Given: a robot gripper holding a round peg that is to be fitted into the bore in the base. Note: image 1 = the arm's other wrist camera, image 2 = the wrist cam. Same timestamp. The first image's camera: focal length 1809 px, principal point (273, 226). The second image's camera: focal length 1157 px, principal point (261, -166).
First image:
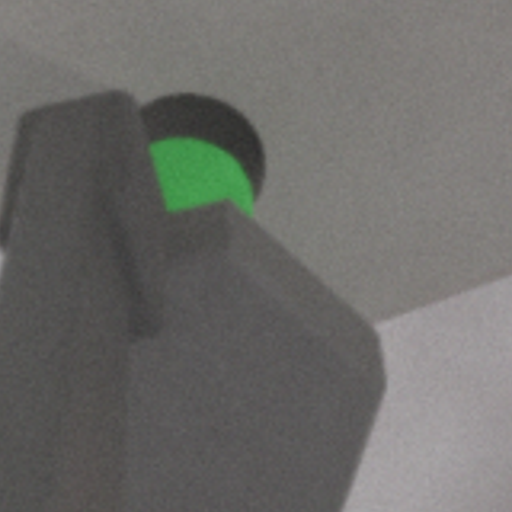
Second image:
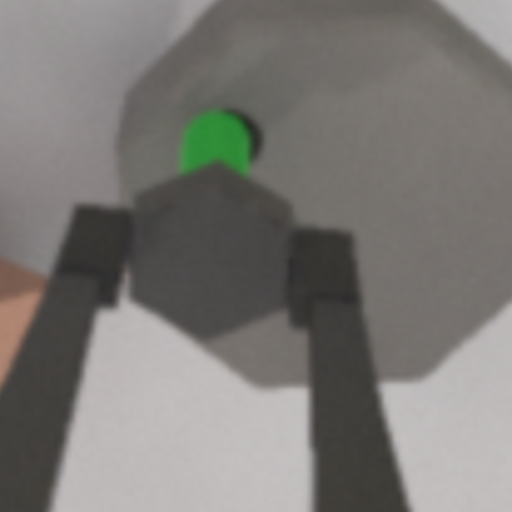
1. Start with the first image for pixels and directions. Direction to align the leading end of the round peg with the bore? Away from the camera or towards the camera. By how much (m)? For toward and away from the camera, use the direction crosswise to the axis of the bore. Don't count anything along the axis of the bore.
towards, 0.002 m
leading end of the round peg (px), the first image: (181, 204)
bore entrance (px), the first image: (187, 166)
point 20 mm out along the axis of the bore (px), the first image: (183, 283)
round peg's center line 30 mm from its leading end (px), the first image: (173, 403)
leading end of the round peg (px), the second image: (215, 140)
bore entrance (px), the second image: (228, 141)
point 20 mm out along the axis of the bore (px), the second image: (226, 209)
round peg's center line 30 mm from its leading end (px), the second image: (211, 248)
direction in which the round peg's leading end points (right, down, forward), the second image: [-0.02, -0.28, 0.96]
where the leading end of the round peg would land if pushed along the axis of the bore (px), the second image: (215, 135)
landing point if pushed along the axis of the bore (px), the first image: (182, 194)
